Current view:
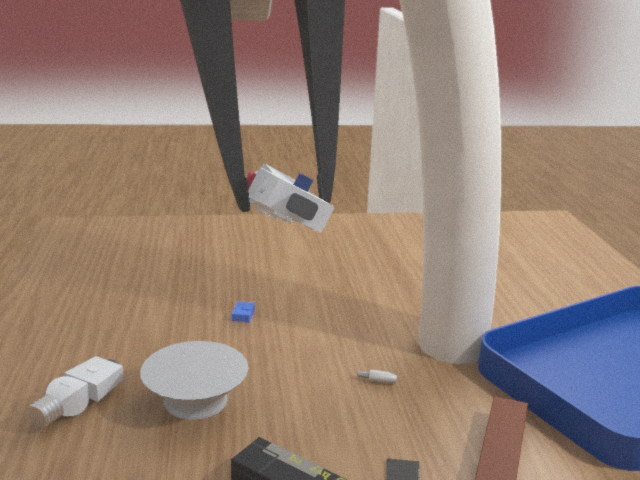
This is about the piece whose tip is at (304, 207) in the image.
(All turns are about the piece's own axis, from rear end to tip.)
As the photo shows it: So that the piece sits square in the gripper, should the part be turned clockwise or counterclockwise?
Counterclockwise
